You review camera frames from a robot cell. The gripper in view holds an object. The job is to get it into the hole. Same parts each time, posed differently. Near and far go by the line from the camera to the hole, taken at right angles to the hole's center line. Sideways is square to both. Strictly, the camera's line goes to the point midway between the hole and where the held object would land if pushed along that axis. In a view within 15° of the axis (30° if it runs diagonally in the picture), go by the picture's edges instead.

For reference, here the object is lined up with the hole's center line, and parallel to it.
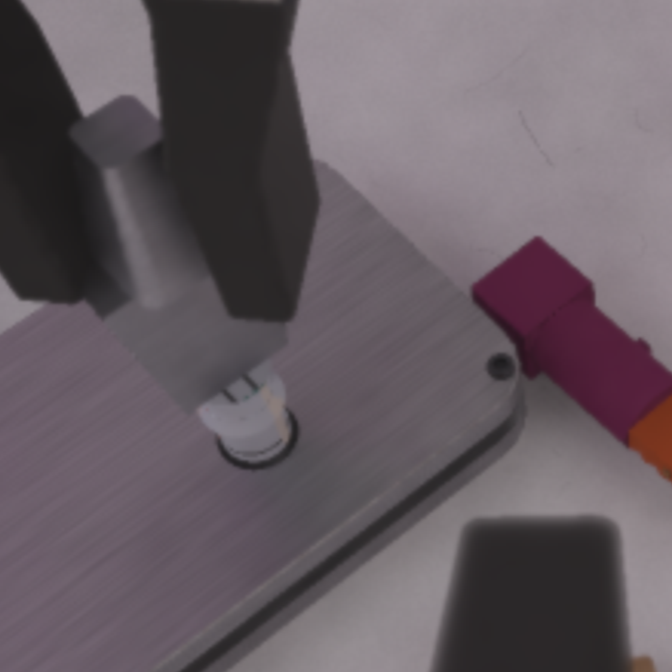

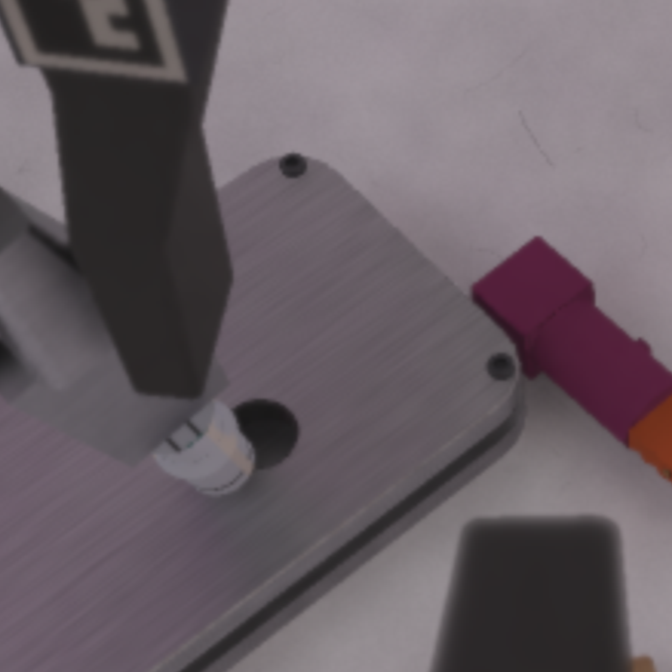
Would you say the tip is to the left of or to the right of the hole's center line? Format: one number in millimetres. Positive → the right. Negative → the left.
-7
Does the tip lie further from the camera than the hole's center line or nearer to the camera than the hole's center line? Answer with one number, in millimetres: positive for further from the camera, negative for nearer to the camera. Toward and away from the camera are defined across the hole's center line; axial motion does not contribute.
-3
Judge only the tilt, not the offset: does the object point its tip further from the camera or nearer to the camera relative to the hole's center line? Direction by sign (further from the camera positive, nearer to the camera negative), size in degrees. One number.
2
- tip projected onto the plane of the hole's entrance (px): (223, 467)
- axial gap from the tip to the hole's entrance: 1 mm

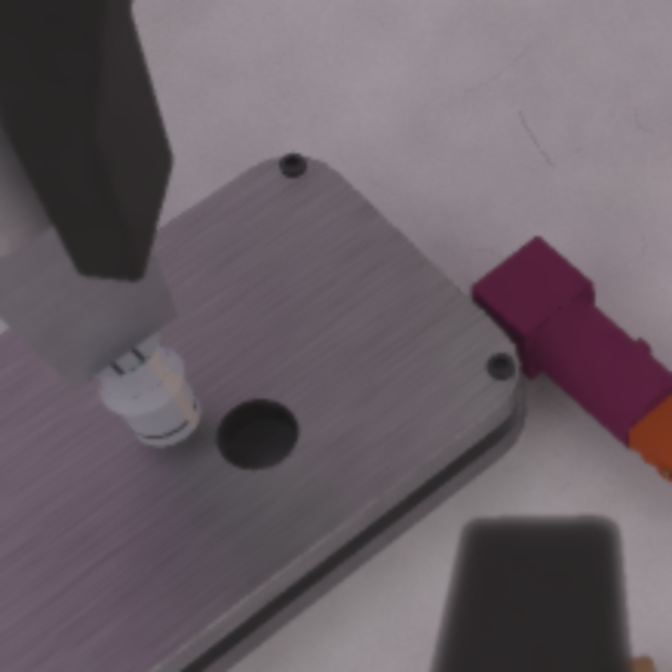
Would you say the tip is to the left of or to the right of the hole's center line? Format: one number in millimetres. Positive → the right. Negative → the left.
-12
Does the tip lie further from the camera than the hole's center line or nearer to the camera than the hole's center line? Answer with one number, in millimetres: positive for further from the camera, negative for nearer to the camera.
8
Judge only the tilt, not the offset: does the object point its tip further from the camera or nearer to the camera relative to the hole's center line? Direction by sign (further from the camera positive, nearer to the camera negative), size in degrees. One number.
-8
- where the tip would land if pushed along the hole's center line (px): (171, 425)
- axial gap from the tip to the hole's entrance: 2 mm

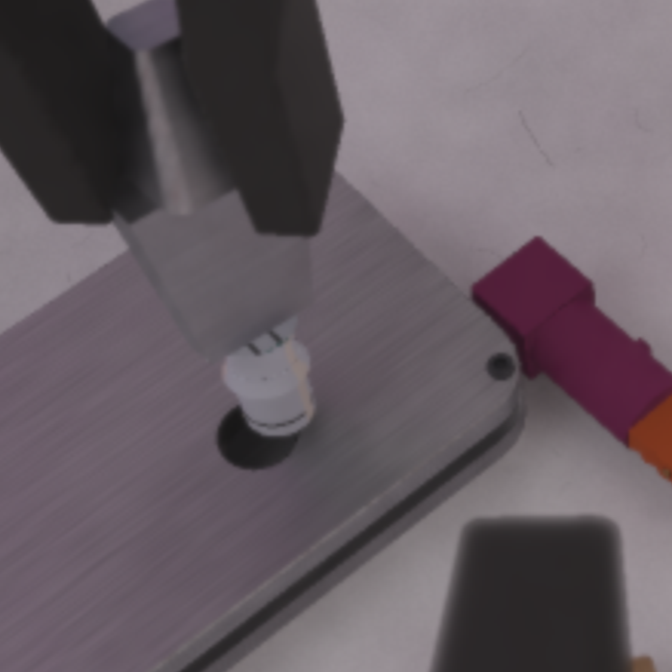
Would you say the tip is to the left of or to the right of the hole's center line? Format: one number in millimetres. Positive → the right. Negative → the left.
5
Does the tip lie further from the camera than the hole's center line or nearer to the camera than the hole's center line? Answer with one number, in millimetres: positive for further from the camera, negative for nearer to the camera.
1
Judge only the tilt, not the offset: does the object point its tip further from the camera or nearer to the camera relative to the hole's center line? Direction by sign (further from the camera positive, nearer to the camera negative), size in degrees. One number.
-10
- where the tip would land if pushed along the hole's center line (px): (284, 419)
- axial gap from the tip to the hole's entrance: 3 mm

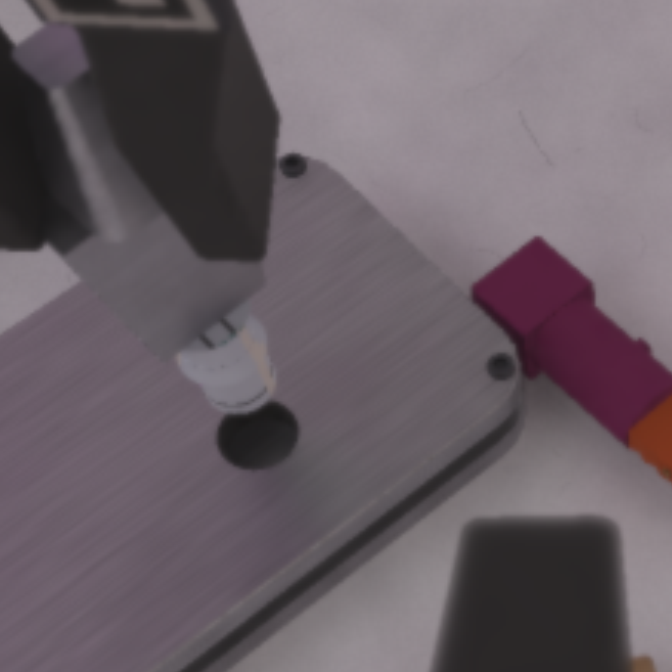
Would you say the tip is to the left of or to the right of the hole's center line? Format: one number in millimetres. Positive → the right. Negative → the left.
1
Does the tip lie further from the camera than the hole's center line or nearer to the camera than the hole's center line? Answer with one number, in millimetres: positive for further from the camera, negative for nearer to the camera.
2
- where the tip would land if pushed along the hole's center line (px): (259, 424)
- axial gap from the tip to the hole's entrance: 13 mm

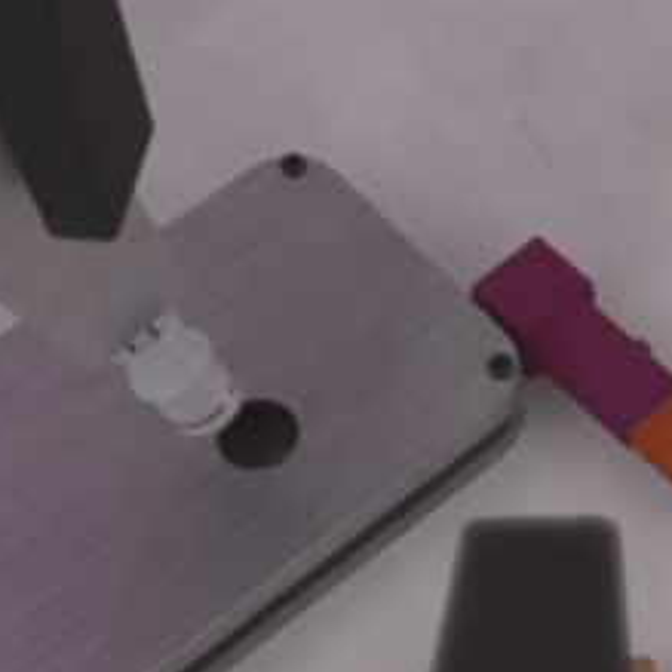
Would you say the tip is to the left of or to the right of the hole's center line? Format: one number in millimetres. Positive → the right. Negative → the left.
-5
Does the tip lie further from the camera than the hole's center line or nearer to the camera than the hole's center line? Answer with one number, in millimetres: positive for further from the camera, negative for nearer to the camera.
-1
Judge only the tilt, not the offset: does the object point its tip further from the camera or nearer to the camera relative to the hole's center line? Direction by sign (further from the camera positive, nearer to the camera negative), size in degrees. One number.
-18
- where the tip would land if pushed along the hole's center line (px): (230, 449)
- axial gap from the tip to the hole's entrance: 13 mm
